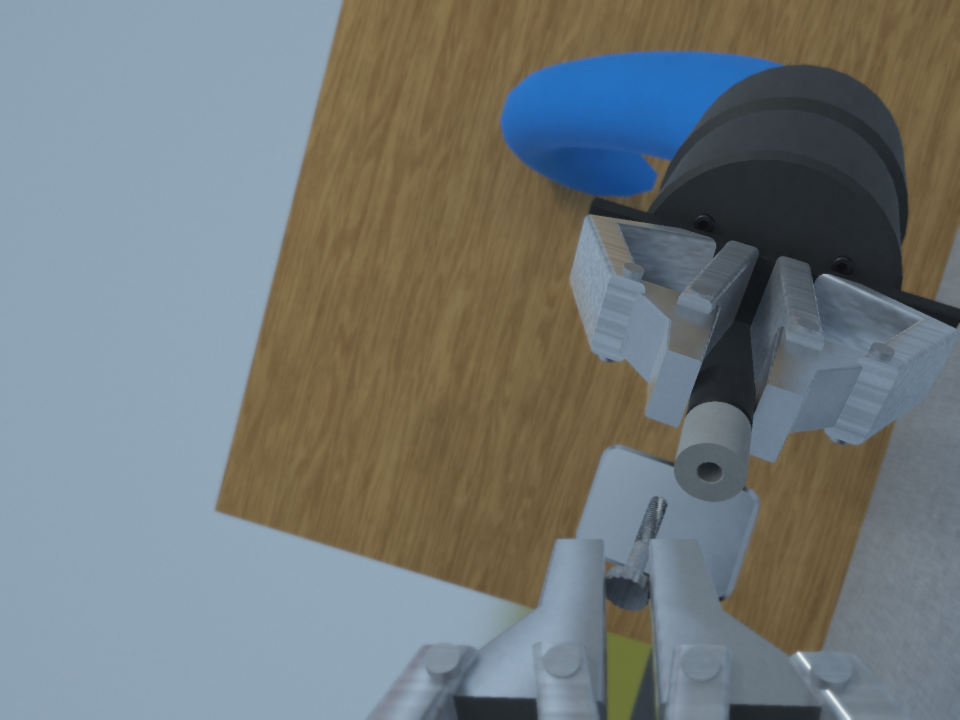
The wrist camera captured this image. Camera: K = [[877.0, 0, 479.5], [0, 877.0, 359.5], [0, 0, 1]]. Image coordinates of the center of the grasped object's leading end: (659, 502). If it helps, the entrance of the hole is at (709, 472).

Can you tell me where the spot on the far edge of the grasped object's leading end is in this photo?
(657, 508)
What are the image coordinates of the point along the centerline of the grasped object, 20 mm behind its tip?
(626, 590)
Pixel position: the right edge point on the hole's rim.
(722, 475)
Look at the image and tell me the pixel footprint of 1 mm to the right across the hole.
6.0
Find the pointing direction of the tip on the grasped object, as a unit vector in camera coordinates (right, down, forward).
[0.40, -0.54, 0.74]
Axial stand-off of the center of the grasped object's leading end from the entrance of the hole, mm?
10 mm
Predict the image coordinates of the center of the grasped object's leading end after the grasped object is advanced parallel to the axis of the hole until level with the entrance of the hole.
(667, 467)
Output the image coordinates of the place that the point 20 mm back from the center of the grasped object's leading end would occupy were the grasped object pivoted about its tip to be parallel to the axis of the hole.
(639, 584)
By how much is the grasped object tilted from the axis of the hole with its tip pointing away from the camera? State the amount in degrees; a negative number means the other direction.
-6
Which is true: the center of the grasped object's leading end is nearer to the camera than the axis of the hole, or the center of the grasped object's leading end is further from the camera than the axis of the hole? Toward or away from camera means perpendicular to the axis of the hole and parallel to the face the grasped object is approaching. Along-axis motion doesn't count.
Further
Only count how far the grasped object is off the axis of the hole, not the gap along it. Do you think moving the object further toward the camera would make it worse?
No
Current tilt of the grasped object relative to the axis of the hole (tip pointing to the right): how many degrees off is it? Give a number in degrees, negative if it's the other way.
+5
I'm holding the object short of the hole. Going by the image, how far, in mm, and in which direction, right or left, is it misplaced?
7 mm, left
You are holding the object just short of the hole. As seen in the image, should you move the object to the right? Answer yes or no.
Yes
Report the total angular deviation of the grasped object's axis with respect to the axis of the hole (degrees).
8°
